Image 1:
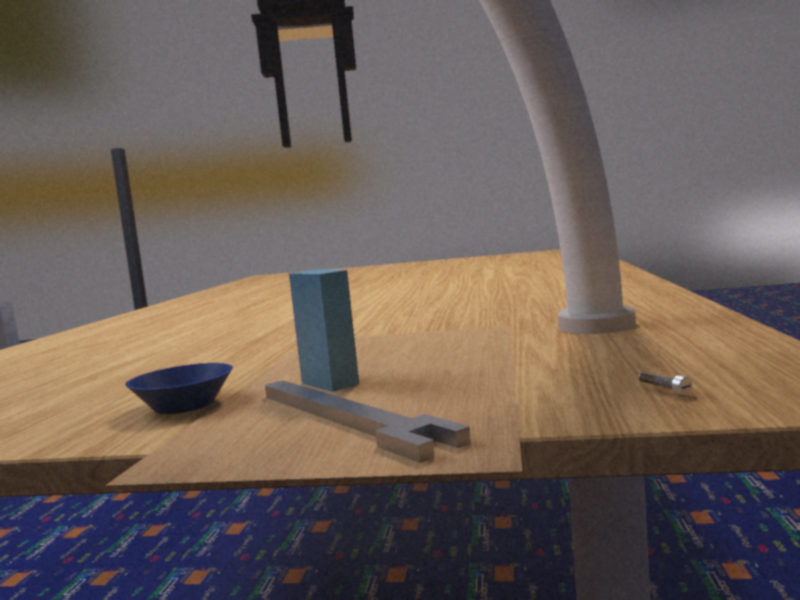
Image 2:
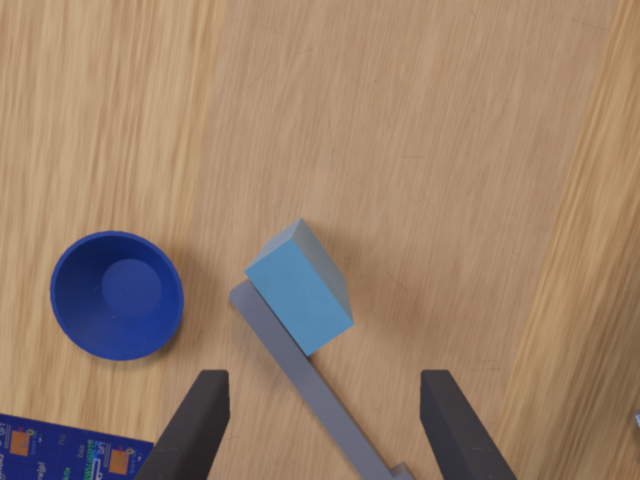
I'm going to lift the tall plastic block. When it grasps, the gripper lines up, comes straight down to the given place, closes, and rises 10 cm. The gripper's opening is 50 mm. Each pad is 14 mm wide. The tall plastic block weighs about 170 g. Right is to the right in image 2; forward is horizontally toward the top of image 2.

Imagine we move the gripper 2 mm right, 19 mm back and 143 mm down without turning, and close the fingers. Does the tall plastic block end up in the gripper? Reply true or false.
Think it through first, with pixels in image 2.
Open fingertips: [284, 305] and [370, 305]
Their height above the table: 86 mm
Way in: a finger hits the tall plastic block at [278, 317].
Answer: false

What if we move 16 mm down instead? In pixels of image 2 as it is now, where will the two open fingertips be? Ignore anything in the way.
[241, 368] and [408, 367]
